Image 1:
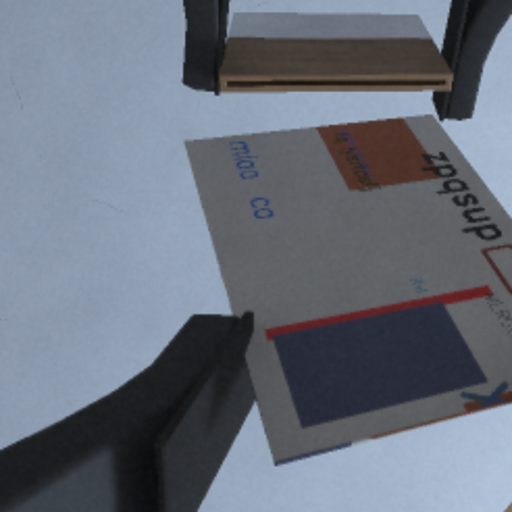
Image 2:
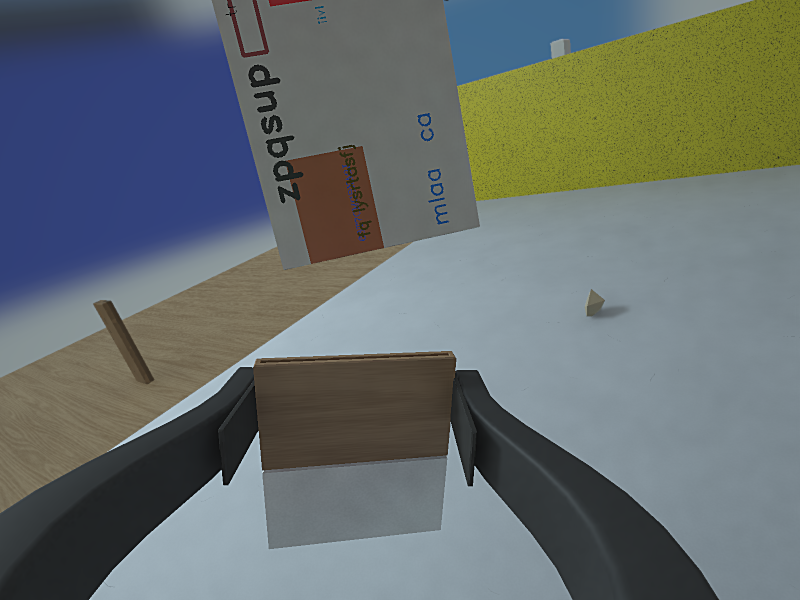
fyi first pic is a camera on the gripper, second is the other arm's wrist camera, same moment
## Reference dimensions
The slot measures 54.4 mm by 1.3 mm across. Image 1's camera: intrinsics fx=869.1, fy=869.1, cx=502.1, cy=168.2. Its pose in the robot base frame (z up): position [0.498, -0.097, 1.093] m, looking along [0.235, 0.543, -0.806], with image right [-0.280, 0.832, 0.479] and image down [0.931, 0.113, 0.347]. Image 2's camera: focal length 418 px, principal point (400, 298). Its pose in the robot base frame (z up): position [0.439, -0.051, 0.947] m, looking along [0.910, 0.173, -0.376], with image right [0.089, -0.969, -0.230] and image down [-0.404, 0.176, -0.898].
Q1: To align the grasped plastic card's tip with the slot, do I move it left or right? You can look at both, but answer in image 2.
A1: Left

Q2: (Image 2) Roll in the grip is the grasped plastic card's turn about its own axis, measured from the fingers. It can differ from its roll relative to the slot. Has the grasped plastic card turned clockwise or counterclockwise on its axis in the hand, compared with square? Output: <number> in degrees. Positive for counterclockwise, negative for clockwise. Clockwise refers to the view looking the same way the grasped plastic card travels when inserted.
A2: -4

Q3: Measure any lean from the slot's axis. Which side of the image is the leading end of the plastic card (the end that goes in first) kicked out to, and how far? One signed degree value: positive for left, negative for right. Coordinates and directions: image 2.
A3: -13°

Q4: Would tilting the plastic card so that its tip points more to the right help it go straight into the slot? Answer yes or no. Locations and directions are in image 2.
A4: no

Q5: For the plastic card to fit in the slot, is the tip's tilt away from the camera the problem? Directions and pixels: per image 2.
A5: No

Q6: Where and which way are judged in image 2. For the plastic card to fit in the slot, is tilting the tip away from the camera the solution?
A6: Yes

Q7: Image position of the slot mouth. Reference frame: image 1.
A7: (339, 83)

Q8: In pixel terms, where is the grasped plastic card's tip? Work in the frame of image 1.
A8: (315, 128)

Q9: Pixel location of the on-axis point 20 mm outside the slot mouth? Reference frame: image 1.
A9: (343, 108)

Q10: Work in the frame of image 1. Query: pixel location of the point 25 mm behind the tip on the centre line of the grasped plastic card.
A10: (347, 188)

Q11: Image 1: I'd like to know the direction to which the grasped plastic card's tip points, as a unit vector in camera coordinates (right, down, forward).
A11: [-0.41, -0.51, 0.75]

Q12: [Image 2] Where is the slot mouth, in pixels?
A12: (358, 357)

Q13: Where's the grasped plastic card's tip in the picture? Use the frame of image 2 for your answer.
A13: (384, 248)

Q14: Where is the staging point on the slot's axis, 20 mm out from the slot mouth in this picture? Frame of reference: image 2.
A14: (358, 292)

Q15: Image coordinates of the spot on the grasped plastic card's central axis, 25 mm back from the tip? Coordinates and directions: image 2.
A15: (363, 152)

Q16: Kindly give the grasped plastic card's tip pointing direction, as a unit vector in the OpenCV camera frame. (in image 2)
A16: [0.20, 0.96, 0.21]

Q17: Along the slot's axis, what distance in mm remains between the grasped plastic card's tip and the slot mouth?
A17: 32 mm

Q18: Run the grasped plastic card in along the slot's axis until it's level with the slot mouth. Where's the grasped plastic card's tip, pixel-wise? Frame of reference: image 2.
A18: (381, 356)

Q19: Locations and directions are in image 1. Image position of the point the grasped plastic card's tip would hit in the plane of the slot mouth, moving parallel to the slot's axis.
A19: (311, 83)

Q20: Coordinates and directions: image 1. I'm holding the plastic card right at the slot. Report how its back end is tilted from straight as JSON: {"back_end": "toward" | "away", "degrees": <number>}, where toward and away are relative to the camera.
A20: {"back_end": "away", "degrees": 10}
